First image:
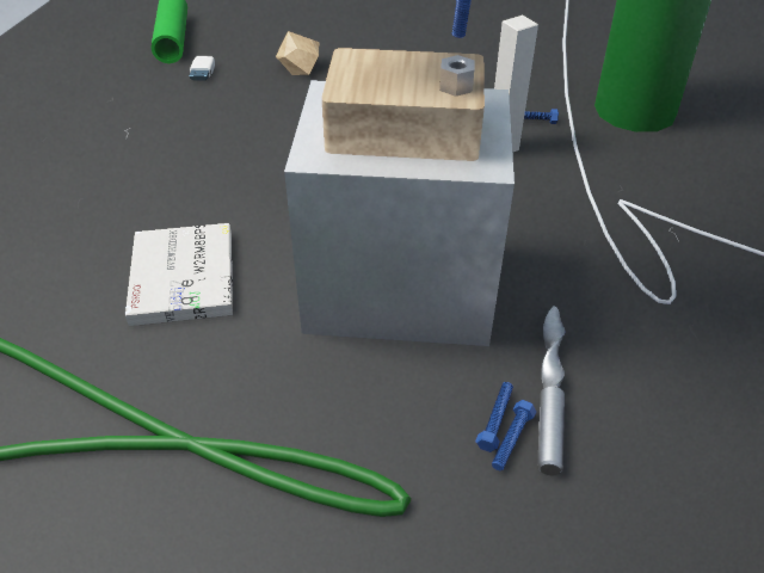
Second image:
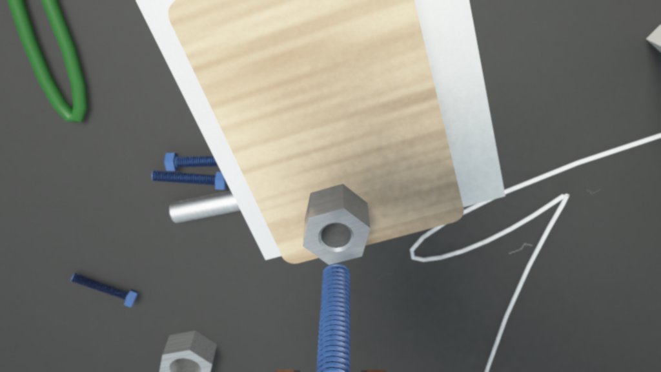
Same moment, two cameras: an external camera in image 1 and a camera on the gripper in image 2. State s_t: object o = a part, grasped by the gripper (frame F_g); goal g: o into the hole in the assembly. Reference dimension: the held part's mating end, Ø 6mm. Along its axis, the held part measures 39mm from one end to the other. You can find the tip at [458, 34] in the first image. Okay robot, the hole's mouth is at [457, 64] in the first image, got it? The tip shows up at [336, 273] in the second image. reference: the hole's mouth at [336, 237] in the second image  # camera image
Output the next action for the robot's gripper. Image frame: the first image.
Tilt the part's tail end 4° left and 3° to the far side, pivoting on its tip. Shift the part 0.7 mm right. Then guide it straight in.
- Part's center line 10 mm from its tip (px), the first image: [462, 13]
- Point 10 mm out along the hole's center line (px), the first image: [459, 43]
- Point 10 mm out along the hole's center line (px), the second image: [336, 264]
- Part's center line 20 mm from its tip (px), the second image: [333, 352]
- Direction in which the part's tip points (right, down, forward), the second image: [0.03, -0.58, 0.81]
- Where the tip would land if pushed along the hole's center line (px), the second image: [336, 234]
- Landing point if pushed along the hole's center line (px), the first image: [456, 64]

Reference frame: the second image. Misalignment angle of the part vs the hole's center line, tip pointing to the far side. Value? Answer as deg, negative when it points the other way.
-5
